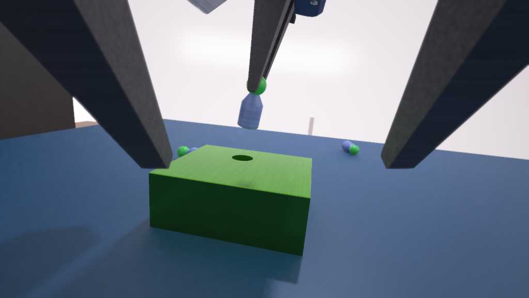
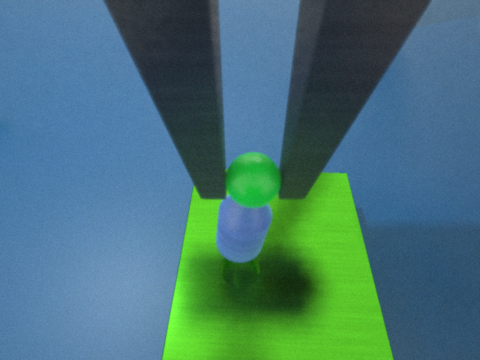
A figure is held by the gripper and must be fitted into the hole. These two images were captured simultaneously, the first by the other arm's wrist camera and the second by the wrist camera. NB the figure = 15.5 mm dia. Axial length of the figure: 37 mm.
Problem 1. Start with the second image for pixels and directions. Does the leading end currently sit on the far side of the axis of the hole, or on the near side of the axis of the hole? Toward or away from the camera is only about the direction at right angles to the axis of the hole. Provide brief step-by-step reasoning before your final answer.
The second image: leading end at [238, 241], hole at [240, 267]
The first image: leading end at [247, 125], hole at [242, 157]
Let g be the gap along the axis, d the offset away from the second image's camera, and s the offset to the right in the second image
s ≈ -0.5 mm
In the second image it looks 8.4 mm out along the axis: 0.26 g + 0.96 d + 0.01 s = 8.4
In the first image it looks 23.3 mm out along the axis: 0.96 g - 0.06 d - 0.27 s = 23.3
Solving: g = 24.3 mm, d = 2.2 mm
So: far side
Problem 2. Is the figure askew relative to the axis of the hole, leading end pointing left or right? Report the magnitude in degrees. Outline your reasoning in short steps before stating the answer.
Leading end at [238, 241]
30 mm back along its center line: [253, 179]
If it were straight, that would be at [238, 194]
The difference has a component of 15.0 px right
At about 4.11 px/mm, that's 15.0 / 4.11 = 3.6 mm
Its upper end leans asin(3.6 / 30) = 7° that way, so its leading end points left
So: left, 7°
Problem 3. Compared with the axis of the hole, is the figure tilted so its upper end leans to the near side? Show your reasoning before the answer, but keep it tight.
Leading end at [238, 241]
30 mm back along its center line: [253, 179]
If it were straight, that would be at [238, 194]
The difference has a component of 16.9 px to the far side
At about 3.44 px/mm, that's 16.9 / 3.44 = 4.9 mm
Its upper end leans asin(4.9 / 30) = 9° that way, so its leading end points to the near side
So: no
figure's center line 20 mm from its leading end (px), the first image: [253, 98]
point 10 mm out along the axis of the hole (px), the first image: [243, 144]
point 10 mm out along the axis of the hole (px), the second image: [240, 260]
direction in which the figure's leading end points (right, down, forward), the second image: [-0.12, 0.69, 0.71]
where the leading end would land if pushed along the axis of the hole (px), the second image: [239, 262]
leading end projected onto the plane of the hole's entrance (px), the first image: [245, 158]
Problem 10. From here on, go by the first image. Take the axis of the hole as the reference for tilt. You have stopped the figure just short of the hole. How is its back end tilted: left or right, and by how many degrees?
Right, 8°
